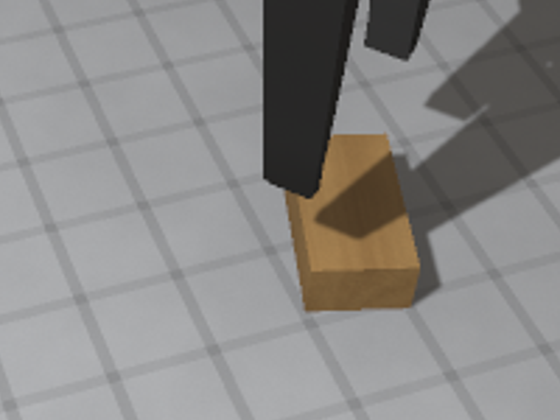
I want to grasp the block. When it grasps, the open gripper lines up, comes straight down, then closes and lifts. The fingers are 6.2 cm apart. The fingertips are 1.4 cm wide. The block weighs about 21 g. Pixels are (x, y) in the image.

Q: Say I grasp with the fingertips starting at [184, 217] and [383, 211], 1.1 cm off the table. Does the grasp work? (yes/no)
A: no
